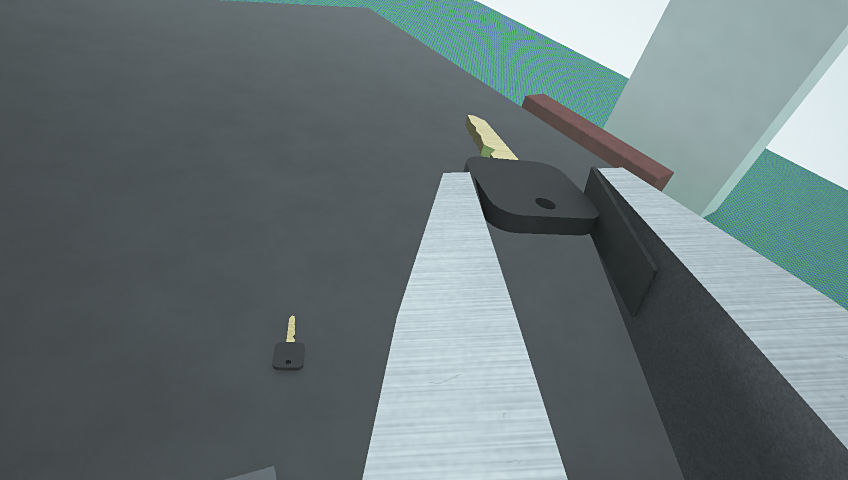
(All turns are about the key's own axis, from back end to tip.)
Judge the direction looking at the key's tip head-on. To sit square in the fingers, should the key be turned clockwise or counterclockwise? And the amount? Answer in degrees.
clockwise, 12°
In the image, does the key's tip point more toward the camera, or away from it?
away
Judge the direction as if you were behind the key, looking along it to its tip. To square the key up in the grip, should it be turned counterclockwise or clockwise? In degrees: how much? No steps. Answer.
counterclockwise, 12°
